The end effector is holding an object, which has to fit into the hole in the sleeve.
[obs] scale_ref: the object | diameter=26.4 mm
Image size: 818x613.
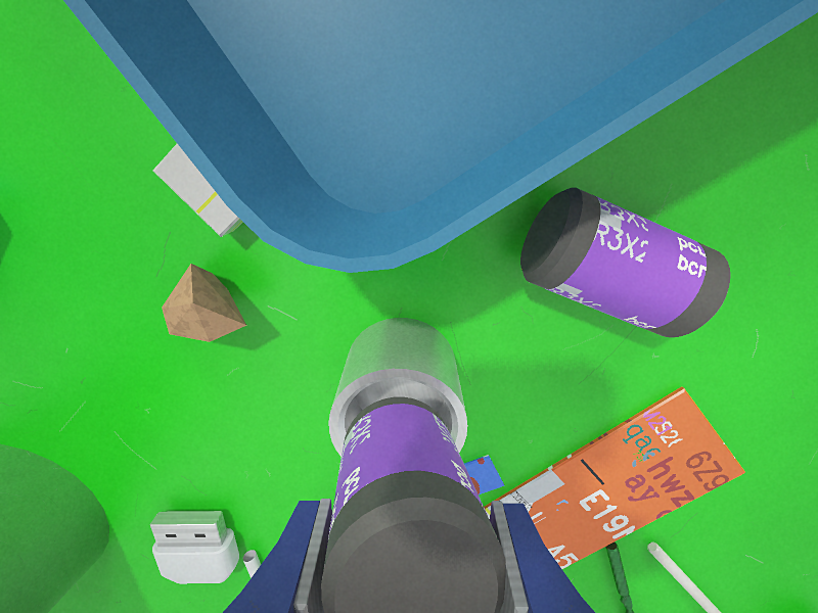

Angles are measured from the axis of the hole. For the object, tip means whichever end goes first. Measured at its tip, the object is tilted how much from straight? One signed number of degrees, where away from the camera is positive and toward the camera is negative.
+16°
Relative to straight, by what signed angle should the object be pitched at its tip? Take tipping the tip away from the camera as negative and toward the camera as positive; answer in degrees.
+16°
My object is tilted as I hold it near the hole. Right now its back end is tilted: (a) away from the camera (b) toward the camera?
b
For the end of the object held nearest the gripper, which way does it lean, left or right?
right
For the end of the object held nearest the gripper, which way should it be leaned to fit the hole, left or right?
left
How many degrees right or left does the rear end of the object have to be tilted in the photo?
5° left.
